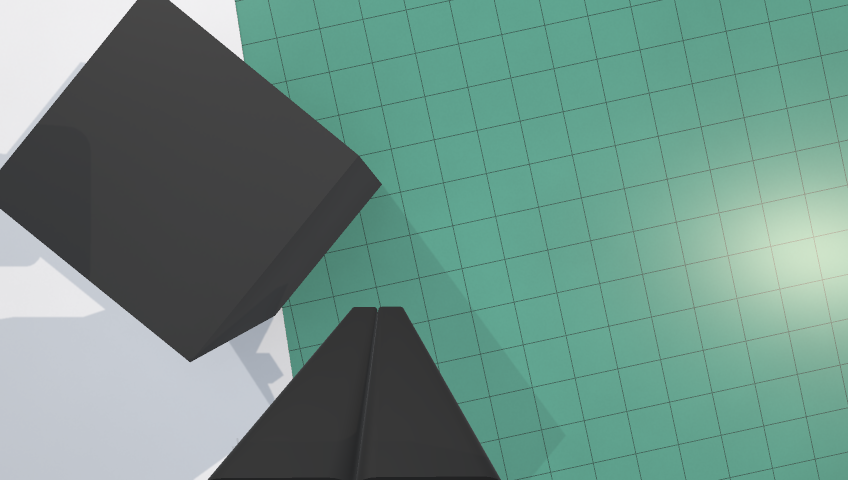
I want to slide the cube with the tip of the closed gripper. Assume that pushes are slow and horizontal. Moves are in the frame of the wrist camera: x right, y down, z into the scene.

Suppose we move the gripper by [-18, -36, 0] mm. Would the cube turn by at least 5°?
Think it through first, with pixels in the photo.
The push goes from [380, 333] to [303, 178].
In the photo, it goes mostly up.
The center of mass is at [226, 187]. Projected to the push's height, it's at [180, 176].
The push's line passes right of the center of mass.
Pushing up, right of the center of mass, turns it counterclockwise.
Answer: Yes

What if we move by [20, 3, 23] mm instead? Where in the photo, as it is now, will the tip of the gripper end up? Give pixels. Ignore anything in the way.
[460, 328]

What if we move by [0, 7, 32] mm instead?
[390, 336]

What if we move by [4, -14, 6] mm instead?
[397, 272]

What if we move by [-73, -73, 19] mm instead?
[120, 52]

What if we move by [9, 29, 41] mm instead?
[420, 398]

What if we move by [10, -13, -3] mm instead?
[423, 276]
